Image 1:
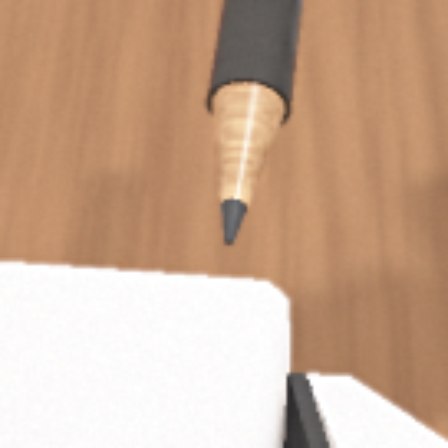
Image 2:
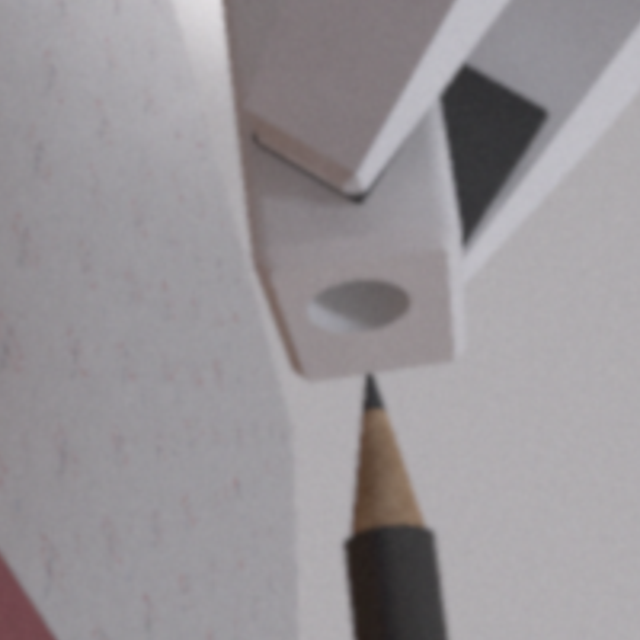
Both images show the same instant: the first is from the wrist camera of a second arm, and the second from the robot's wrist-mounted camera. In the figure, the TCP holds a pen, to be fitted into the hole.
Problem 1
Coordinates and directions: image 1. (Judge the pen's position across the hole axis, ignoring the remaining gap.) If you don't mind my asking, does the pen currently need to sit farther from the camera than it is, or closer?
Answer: farther
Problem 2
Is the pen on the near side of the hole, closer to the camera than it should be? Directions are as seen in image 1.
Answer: Yes
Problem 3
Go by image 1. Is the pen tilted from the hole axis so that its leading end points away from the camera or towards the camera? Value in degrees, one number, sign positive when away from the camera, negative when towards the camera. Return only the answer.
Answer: -1
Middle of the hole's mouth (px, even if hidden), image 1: [175, 328]
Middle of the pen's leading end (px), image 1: [229, 242]
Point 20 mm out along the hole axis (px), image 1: [197, 179]
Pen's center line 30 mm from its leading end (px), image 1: [256, 49]
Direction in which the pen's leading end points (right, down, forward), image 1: [-0.16, 0.79, -0.60]
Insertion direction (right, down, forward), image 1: [-0.14, 0.80, -0.58]
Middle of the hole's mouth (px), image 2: [359, 307]
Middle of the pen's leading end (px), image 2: [369, 375]
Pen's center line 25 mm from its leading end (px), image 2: [394, 580]
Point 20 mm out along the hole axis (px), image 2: [380, 459]
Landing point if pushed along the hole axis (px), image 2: [357, 287]
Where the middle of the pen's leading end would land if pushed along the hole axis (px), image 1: [218, 330]
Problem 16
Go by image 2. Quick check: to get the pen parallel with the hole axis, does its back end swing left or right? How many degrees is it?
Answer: Right, 1°
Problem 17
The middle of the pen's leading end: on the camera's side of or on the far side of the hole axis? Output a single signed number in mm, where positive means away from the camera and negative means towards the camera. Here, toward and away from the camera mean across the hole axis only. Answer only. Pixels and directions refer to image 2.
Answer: -4.6
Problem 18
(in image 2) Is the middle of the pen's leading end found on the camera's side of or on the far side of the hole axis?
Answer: Camera's side
